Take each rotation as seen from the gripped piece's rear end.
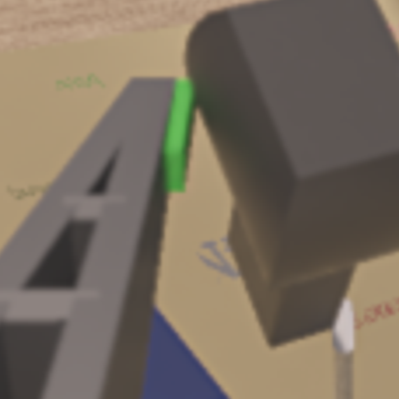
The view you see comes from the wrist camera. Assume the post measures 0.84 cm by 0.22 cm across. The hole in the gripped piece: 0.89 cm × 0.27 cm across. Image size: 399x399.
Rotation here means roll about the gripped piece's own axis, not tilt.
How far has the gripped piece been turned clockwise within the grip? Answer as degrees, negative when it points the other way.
-21
